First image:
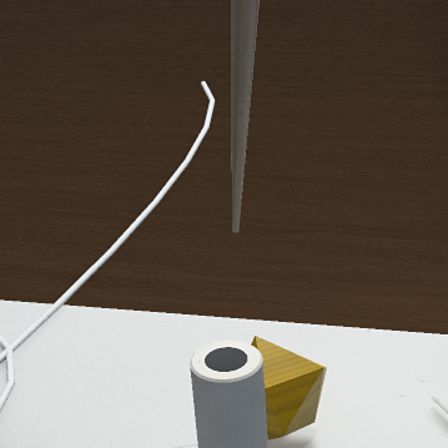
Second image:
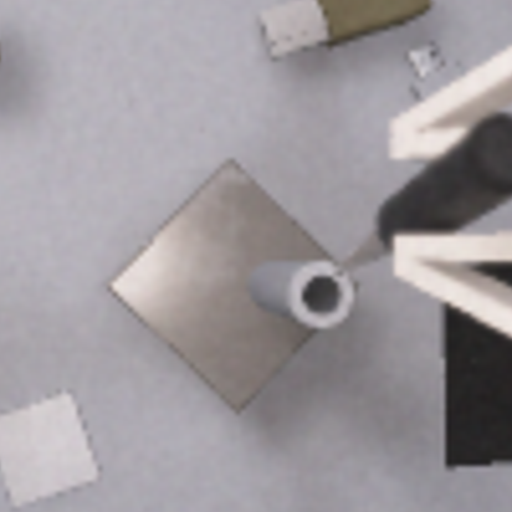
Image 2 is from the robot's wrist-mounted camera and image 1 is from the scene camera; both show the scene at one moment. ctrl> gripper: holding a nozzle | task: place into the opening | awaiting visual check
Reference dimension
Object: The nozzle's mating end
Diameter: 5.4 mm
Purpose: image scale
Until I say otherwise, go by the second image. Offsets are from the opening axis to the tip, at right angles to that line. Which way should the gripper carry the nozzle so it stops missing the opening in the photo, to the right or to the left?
It should carry it to the right.

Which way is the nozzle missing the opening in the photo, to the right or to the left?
It's missing it to the left.

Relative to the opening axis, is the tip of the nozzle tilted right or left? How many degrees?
0°

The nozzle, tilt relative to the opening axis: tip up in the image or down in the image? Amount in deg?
7° down

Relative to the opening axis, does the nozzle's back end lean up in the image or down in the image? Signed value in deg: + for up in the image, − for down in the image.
7

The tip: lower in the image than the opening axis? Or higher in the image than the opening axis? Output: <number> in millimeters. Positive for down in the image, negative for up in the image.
-4.2

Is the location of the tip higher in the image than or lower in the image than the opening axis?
higher
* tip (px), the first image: (235, 231)
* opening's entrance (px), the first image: (226, 359)
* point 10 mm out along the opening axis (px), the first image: (222, 308)
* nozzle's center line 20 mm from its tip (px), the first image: (240, 110)
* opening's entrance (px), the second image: (322, 295)
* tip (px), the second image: (337, 273)
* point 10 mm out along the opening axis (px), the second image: (330, 296)
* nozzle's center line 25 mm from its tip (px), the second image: (363, 254)
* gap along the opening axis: 22.4 mm
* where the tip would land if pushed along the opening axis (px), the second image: (316, 272)
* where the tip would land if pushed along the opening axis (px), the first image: (243, 347)

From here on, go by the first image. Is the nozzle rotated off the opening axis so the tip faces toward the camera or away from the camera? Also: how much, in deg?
4° toward

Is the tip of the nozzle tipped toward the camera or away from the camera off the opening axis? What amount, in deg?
4° toward
